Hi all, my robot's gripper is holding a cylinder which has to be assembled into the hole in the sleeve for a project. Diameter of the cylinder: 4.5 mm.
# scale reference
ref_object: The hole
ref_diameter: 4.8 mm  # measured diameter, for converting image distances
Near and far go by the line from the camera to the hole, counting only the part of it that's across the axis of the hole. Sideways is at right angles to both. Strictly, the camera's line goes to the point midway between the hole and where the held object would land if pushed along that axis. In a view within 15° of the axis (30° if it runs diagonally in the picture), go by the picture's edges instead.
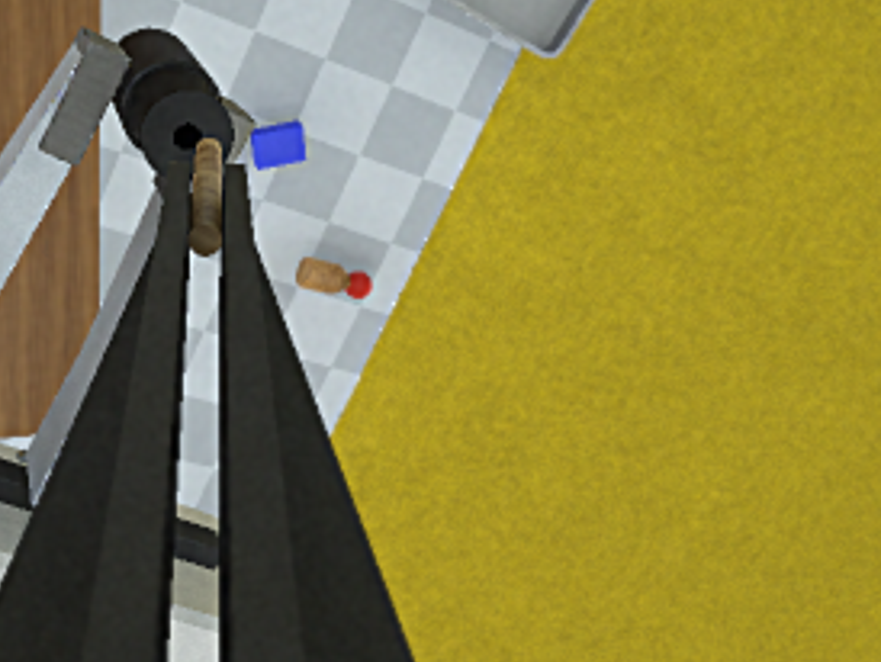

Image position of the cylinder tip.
(208,150)
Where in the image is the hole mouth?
(187,137)
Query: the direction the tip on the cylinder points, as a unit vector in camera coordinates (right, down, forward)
[-0.01, -0.31, 0.95]
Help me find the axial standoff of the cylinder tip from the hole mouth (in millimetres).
7.9 mm
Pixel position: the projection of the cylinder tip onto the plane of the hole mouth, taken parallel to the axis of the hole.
(200,137)
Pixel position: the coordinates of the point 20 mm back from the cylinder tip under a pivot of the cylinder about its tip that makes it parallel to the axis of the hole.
(232,188)
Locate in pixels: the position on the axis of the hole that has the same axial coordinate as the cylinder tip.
(195,150)
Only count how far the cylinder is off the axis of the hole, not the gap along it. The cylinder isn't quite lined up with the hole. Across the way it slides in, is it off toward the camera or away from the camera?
away
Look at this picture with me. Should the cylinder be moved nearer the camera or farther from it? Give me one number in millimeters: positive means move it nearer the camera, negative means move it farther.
+1.4 mm
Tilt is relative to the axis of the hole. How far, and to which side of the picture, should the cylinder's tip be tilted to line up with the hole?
7.9° to the left
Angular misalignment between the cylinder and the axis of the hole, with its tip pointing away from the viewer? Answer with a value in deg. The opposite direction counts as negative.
9.2
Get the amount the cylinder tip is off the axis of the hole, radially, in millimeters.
2.4 mm
